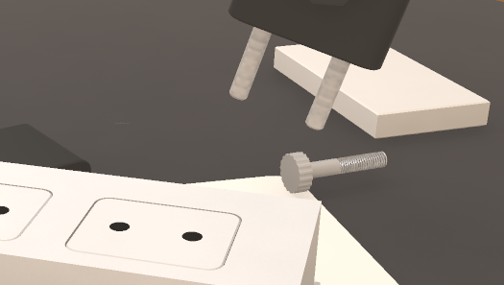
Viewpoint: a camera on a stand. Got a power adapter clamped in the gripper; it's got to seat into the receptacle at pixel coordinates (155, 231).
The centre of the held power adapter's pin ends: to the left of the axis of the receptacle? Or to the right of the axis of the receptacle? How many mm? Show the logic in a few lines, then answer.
Tip at (275, 111), receptacle at (155, 231)
Gap along the axis ≈ 35.3 mm
Pushed straight in, it lands at (265, 245)
Its miss has a component of 110.5 px to the right
Scale that way ≈ 4.01 px/mm
Offset = 110.5 / 4.01 = 27.6 mm
Final answer: 27.6 mm right
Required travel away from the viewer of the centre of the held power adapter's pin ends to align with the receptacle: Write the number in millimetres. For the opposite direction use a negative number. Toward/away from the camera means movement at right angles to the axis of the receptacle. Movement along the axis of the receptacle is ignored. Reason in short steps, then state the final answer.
Tip at (275, 111), receptacle at (155, 231)
Gap along the axis ≈ 35.3 mm
Pushed straight in, it lands at (265, 245)
Its miss has a component of 8.3 px toward the viewer
Scale that way ≈ 1.84 px/mm
Offset = 8.3 / 1.84 = 4.5 mm
Final answer: +4.5
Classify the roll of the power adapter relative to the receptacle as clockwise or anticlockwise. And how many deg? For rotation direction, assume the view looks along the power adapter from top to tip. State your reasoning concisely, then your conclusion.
Across its tip, its midline runs from (228, 93) to (321, 130)
Matched to the receptacle, that would run from (228, 93) to (321, 130)
So it's rolled about 0°
Final answer: 0°
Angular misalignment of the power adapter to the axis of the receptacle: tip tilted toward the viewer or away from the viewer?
toward
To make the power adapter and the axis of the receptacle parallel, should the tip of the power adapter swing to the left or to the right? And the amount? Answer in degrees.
17° right
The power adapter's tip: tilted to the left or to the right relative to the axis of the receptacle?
left
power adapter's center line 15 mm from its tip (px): (298, 52)
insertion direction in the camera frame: [-0.01, 0.91, 0.41]
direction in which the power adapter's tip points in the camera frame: [-0.30, 0.87, 0.38]
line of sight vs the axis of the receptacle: 63°
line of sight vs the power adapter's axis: 73°
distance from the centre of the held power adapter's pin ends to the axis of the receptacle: 27.9 mm
